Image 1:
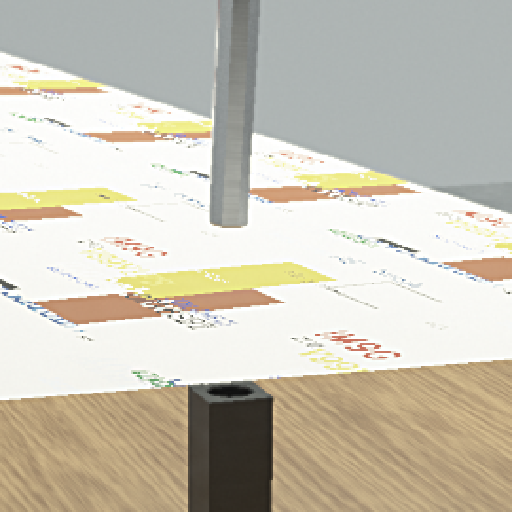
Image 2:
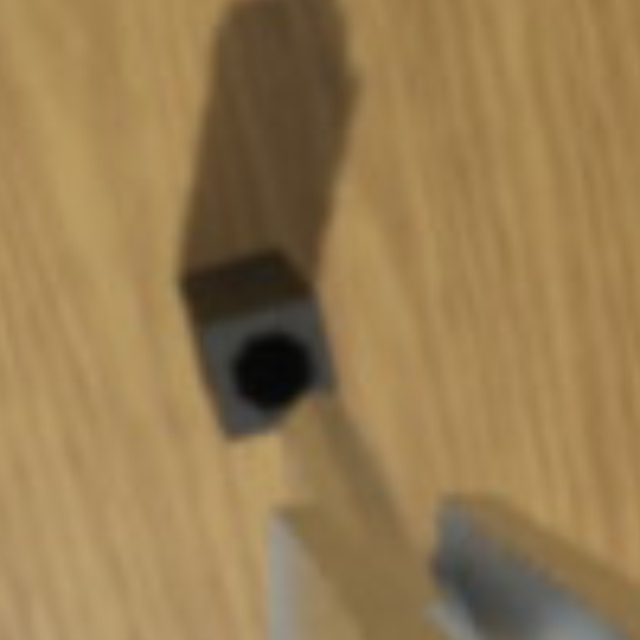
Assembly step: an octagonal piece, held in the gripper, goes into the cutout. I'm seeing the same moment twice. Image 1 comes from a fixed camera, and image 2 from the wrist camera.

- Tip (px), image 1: (227, 224)
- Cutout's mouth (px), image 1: (230, 391)
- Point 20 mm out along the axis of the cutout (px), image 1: (230, 298)
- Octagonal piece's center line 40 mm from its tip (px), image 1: (237, 28)
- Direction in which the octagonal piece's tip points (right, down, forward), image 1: [-0.12, 0.95, 0.27]
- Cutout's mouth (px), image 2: (273, 371)
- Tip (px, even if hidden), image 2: (322, 431)
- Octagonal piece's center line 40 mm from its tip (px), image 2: (364, 530)
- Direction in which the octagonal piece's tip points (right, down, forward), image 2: [0.12, -0.29, 0.95]
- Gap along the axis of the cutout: 36 mm
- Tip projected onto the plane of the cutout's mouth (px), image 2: (280, 362)
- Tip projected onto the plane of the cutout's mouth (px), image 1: (226, 392)

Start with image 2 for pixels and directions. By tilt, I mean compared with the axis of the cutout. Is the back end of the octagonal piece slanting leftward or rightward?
It slants leftward.

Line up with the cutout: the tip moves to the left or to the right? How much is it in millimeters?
Left, 1 mm

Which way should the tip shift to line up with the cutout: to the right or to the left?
Left

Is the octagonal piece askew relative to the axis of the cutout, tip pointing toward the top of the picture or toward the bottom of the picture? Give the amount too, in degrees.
Down, 1°
